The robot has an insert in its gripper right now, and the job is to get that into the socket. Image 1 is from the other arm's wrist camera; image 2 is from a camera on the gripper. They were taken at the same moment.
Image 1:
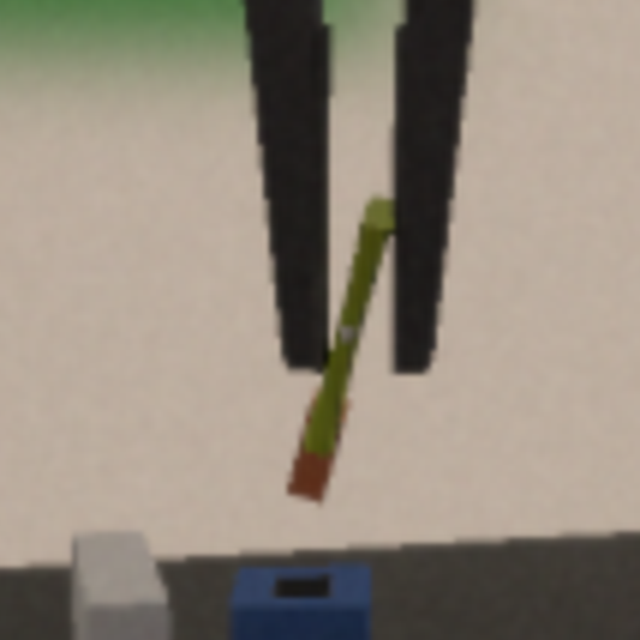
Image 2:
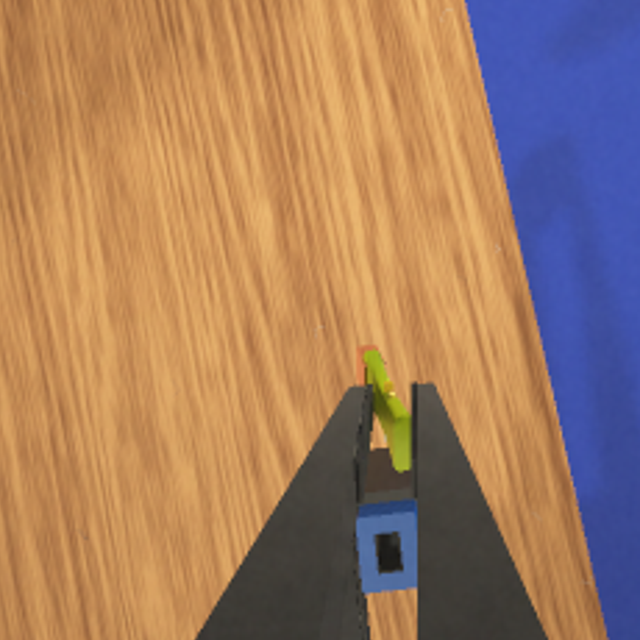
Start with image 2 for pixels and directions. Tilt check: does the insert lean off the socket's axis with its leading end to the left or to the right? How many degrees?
19° left

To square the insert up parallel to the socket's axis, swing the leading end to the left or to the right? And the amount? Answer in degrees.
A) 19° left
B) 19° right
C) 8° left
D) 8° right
B

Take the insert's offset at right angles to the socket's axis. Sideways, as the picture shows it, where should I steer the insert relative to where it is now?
Further right

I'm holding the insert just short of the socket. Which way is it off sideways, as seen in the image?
Left.

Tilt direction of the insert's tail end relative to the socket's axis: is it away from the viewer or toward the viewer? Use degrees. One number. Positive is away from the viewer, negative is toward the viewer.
11

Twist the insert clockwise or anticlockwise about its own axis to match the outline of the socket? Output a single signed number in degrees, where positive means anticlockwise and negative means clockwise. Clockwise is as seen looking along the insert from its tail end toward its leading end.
5

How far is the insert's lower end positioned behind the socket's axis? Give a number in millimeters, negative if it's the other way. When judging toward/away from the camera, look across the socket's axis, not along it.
-32.7
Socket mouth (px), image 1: x=302, y=585
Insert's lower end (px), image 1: x=308, y=485
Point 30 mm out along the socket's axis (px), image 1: x=299, y=203
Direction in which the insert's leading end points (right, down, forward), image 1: [-0.25, 0.92, 0.29]
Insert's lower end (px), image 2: x=365, y=360
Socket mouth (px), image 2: x=388, y=552
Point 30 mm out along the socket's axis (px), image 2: x=377, y=637
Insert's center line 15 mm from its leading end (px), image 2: x=383, y=400
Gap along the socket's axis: 1.4 mm
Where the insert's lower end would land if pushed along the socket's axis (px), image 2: x=366, y=358
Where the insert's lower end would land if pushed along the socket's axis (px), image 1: x=308, y=499
